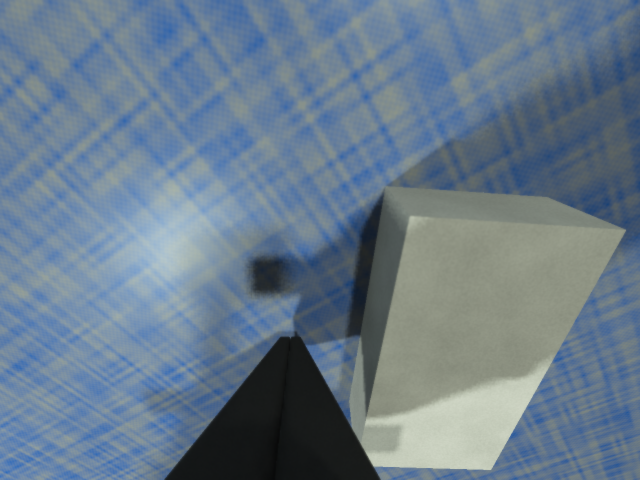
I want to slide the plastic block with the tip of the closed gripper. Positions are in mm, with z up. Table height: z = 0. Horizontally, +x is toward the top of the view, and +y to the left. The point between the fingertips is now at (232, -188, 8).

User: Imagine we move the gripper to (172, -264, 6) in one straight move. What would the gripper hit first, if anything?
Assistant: The plastic block

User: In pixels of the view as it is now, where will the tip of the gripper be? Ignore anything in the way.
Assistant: (439, 432)
